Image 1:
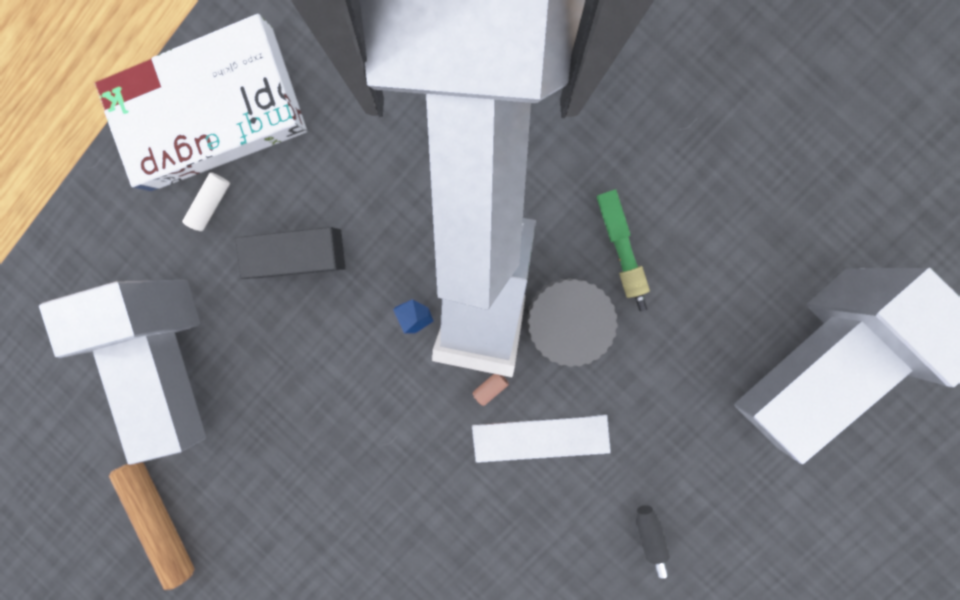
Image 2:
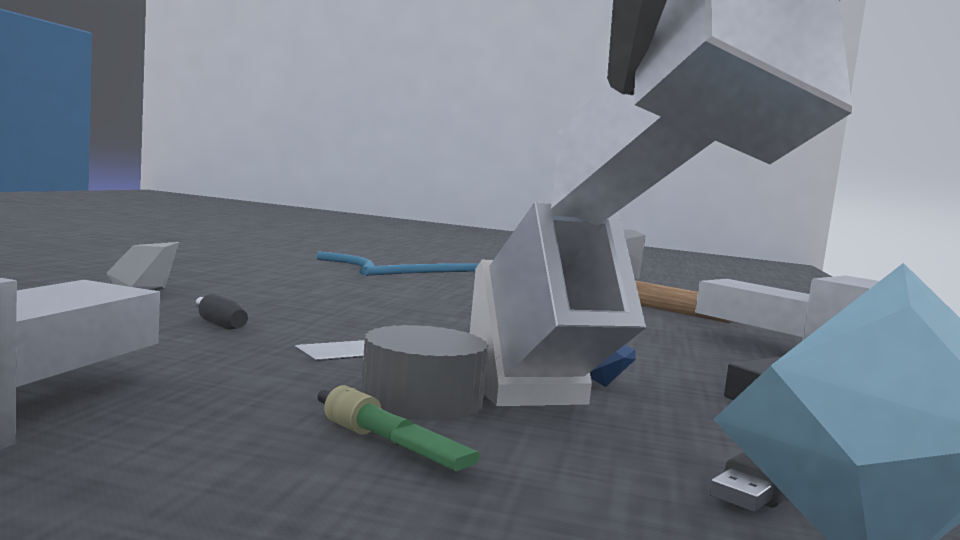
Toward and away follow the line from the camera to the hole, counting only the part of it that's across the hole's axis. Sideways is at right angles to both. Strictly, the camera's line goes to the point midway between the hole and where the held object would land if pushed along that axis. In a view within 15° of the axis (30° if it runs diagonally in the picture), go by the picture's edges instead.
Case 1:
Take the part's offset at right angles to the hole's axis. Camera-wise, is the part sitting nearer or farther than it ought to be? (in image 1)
nearer
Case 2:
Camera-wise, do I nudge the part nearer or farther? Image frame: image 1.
farther
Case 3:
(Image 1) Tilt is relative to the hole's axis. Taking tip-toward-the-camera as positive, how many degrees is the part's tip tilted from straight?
7 degrees
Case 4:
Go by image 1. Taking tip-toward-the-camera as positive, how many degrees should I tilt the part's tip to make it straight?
-7 degrees
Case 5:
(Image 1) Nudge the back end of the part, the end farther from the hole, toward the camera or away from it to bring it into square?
Toward the camera
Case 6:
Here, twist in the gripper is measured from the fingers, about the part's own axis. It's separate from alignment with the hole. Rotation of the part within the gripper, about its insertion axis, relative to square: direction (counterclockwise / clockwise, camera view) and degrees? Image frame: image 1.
clockwise, 23°
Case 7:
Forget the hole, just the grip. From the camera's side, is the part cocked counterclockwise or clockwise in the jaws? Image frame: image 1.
clockwise
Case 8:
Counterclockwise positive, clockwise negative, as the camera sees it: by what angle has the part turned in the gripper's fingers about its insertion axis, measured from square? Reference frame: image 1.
-23°
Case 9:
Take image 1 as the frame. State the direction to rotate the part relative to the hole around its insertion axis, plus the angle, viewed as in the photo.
counterclockwise, 13°
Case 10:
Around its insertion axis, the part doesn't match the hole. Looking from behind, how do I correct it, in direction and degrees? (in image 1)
Counter-clockwise by 13°
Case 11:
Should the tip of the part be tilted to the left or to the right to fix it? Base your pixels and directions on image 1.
The tip should be tilted to the left.
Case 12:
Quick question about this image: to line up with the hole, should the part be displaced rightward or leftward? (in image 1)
It should be displaced rightward.
